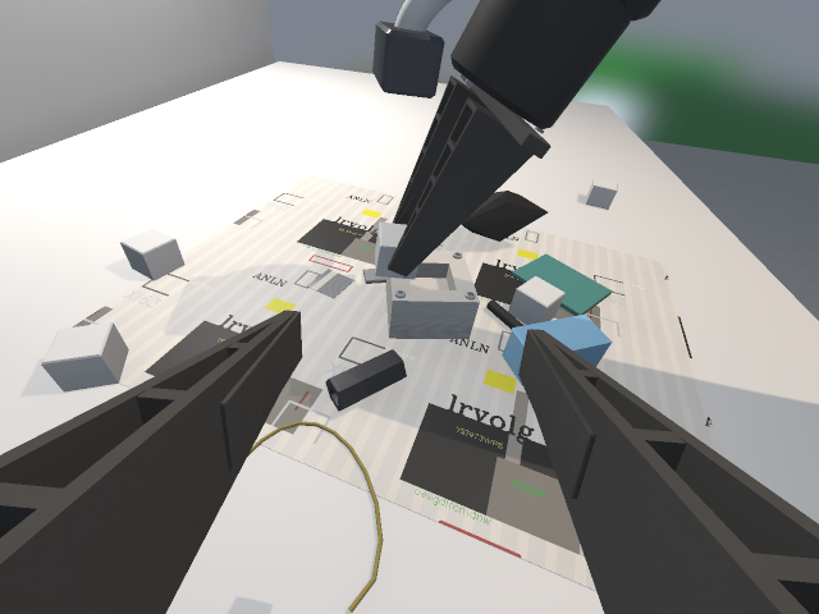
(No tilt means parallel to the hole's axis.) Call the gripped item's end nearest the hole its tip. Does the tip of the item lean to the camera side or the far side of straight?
It leans to the far side, by 5°.

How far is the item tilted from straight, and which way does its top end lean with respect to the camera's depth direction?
5 degrees, top end toward the camera

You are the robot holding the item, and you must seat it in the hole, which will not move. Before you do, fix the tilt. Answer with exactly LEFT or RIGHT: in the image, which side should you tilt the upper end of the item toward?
LEFT

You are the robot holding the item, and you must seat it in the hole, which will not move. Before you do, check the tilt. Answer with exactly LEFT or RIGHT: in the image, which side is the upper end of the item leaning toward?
RIGHT

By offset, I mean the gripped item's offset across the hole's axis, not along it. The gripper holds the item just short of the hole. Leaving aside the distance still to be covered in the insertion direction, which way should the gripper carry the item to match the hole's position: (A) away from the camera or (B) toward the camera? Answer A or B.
A

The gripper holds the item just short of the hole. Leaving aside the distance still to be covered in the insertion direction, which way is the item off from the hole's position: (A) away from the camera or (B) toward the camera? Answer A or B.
B

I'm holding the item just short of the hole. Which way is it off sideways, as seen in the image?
Left.

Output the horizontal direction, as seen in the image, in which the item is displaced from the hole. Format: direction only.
left

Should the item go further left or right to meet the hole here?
right
